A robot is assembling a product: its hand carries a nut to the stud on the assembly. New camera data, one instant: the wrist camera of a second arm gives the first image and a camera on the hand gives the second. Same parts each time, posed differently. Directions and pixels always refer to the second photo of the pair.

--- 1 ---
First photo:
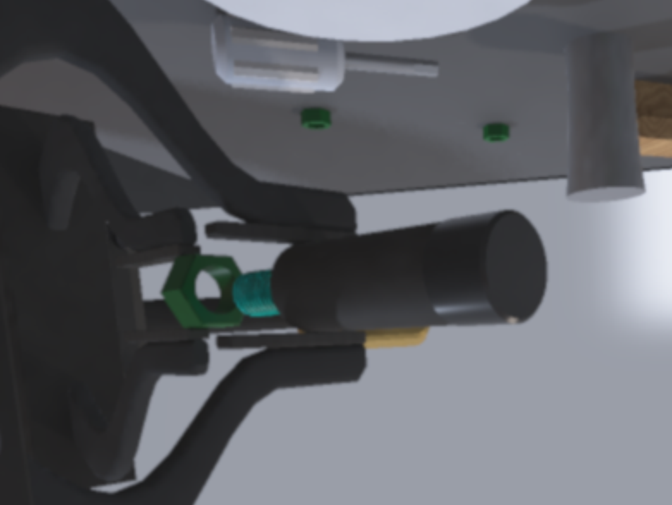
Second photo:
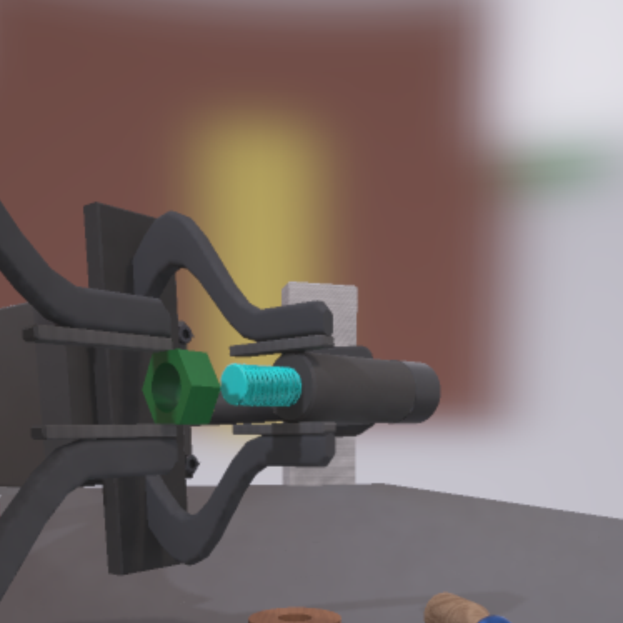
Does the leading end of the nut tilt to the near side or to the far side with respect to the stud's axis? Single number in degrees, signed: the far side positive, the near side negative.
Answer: 0.6
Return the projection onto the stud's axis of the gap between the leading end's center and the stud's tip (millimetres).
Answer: 7.0 mm

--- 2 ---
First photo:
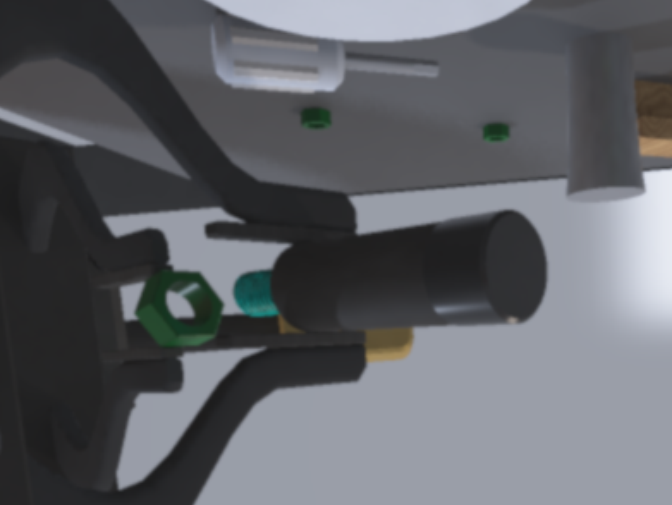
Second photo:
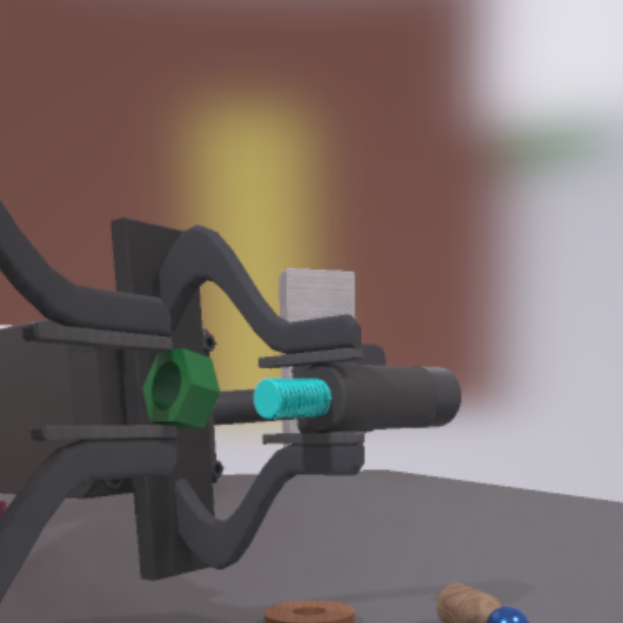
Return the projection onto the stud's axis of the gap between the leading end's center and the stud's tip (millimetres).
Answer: 14.3 mm

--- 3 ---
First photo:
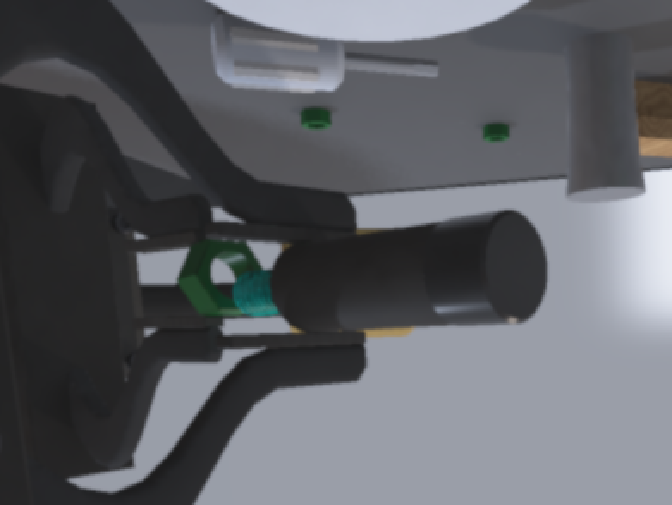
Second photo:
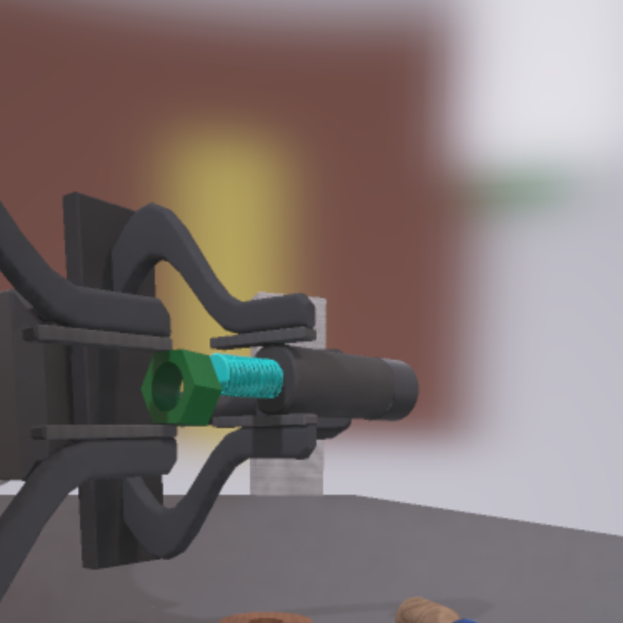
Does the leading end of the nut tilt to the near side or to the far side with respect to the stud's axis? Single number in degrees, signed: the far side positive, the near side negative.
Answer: 1.4
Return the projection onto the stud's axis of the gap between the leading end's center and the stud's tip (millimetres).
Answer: 4.7 mm

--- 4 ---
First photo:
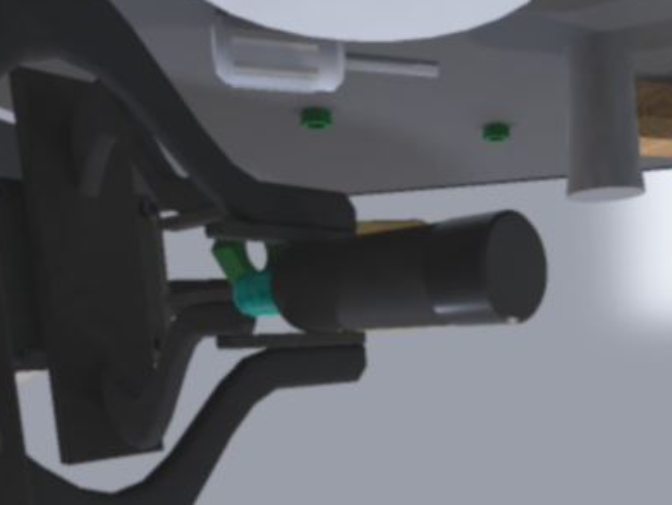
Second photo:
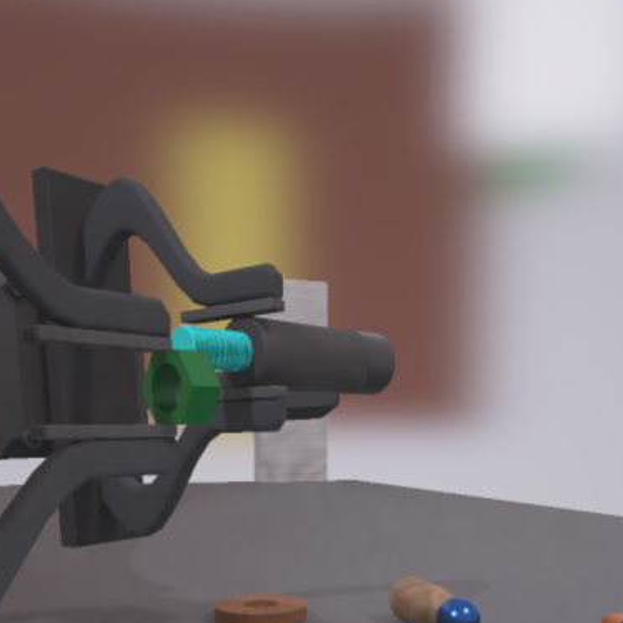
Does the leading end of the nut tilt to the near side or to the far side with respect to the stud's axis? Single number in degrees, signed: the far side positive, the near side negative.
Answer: 0.0
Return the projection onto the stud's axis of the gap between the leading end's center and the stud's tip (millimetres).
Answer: 1.0 mm

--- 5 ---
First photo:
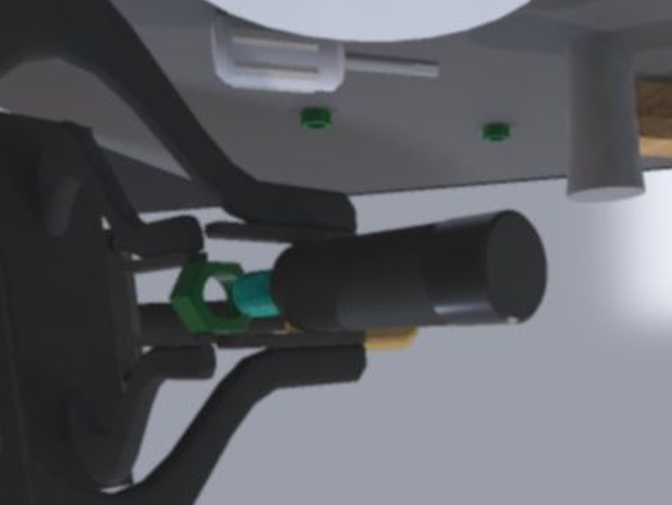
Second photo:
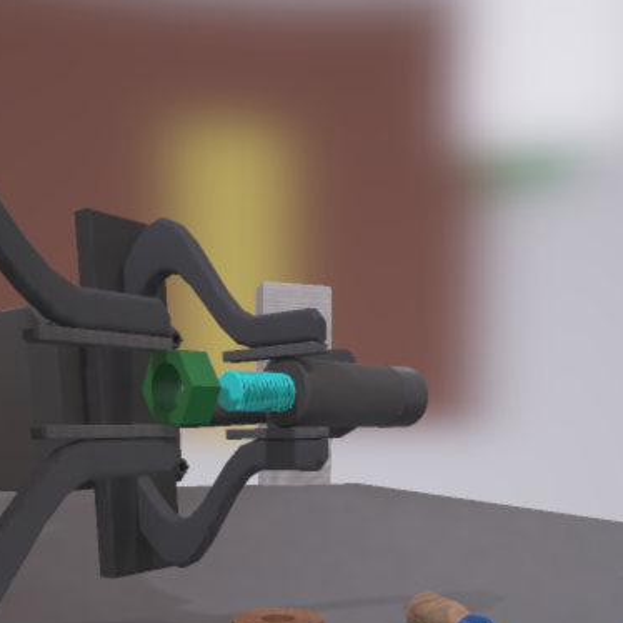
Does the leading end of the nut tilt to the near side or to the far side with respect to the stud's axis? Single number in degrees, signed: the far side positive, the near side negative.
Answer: 0.0
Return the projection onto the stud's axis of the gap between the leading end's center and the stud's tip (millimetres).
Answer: 8.0 mm
